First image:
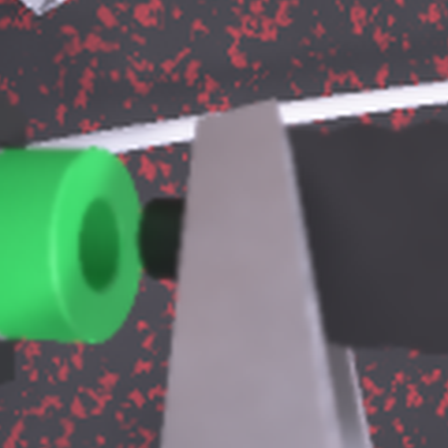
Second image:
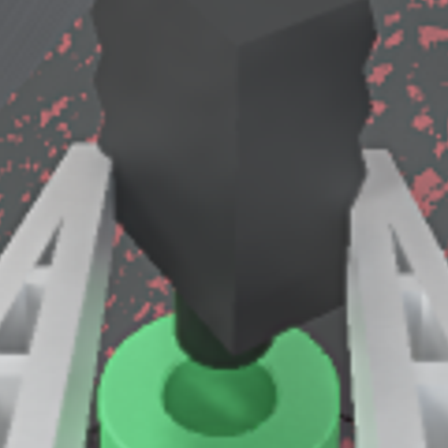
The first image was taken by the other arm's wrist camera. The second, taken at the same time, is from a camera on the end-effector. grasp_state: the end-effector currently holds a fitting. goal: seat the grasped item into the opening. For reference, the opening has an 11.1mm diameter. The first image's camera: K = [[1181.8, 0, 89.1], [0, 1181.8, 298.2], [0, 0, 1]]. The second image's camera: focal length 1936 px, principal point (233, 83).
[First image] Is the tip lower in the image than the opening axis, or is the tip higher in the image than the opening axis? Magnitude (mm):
Higher, 1 mm
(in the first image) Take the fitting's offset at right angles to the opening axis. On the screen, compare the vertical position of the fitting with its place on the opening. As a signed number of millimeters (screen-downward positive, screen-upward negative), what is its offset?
-1 mm
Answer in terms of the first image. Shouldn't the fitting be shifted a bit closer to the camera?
Yes
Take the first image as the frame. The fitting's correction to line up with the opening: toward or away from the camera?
Toward
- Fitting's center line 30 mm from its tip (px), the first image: (409, 241)
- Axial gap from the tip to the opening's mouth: 6 mm
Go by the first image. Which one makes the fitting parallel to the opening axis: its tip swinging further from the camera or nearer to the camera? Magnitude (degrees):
0.0 degrees
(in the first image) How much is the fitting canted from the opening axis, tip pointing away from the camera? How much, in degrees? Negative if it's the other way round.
0.0
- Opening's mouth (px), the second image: (219, 390)
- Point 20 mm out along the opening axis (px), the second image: (221, 239)
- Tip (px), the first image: (153, 238)
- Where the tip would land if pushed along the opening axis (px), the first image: (106, 238)
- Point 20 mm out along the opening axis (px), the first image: (260, 247)
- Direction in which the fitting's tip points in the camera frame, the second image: [-0.01, 0.78, 0.62]
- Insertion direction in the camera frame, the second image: [-0.01, 0.78, 0.62]
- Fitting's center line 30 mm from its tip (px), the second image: (227, 90)
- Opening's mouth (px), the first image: (102, 245)
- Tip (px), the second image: (224, 334)
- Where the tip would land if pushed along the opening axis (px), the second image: (224, 379)
